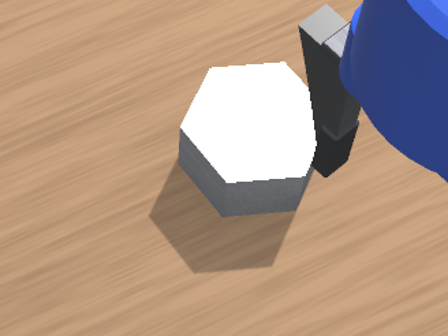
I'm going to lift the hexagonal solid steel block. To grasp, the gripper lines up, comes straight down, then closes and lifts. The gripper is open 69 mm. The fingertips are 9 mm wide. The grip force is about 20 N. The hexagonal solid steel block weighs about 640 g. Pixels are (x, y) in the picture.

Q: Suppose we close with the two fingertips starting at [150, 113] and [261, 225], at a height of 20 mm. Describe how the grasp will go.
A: It slips out of the fingers as they lift.
